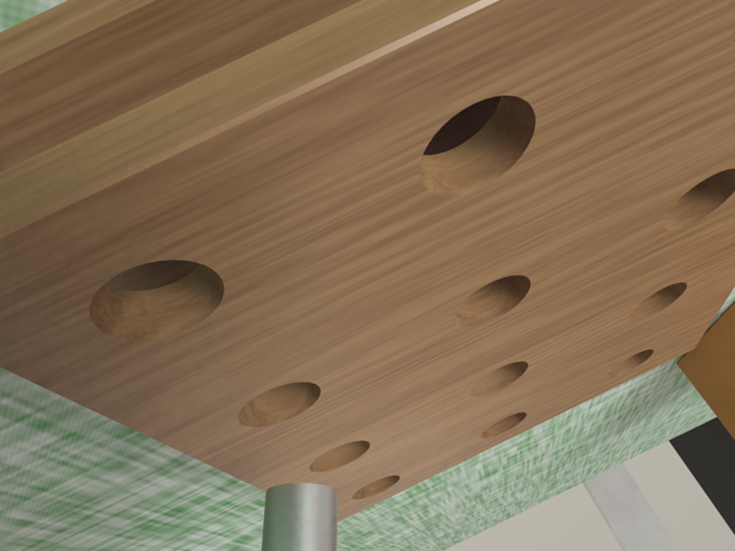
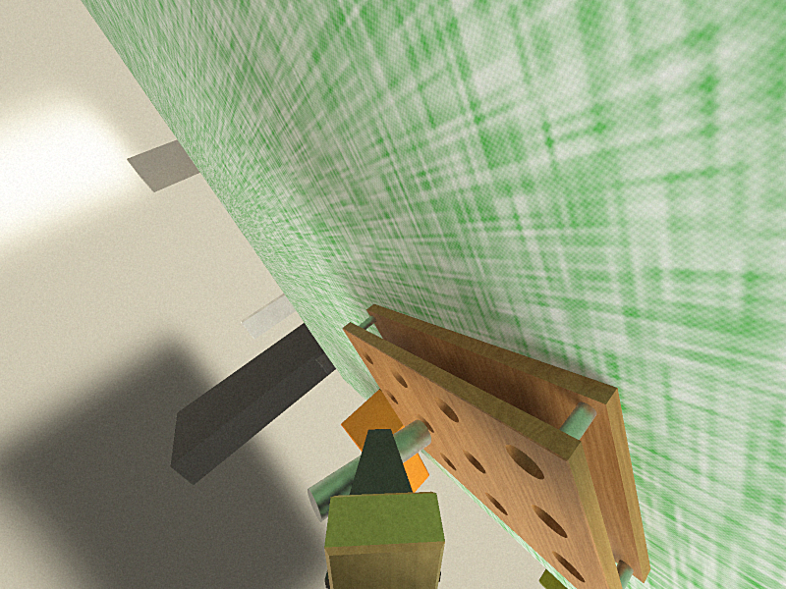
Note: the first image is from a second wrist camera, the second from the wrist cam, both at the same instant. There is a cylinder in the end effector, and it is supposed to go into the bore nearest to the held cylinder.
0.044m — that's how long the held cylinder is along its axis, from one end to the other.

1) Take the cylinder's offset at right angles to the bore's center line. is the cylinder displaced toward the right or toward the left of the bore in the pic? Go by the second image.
toward the left

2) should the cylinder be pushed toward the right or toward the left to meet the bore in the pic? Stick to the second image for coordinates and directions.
toward the right

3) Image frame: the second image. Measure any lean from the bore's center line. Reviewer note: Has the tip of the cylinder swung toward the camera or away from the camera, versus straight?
The tip has swung 19° away from the camera.

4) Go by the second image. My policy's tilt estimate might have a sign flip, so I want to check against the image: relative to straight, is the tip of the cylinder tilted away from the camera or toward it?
The tip is tilted away from the camera.

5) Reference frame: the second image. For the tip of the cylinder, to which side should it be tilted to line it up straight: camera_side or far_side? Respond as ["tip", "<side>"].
["tip", "camera_side"]

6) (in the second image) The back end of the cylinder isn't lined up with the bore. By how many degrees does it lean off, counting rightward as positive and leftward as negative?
-10°

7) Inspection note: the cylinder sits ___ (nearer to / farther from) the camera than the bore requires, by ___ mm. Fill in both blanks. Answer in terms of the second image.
Nearer to, 0.8 mm

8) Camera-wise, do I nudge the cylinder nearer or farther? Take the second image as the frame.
farther
